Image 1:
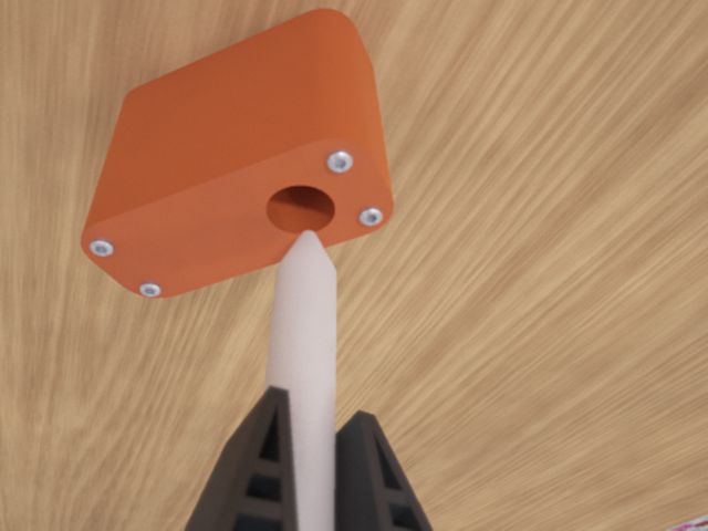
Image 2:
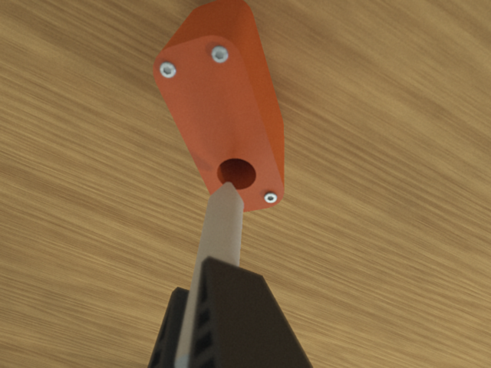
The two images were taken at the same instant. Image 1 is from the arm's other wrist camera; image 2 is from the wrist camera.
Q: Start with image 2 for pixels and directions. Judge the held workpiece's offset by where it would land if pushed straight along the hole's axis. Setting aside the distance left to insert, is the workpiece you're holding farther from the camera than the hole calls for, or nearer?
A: Farther

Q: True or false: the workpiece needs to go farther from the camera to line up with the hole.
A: False

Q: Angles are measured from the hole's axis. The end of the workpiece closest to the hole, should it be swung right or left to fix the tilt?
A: It should be swung right.

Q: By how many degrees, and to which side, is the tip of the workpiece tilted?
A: 2° to the left

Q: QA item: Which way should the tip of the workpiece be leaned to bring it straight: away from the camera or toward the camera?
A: The tip should be leaned 3° toward the camera.

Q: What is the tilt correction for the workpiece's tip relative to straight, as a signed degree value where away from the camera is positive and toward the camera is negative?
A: -3°

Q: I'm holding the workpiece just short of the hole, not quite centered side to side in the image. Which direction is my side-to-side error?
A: Leftward.

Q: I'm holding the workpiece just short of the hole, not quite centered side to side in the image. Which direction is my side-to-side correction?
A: Rightward.
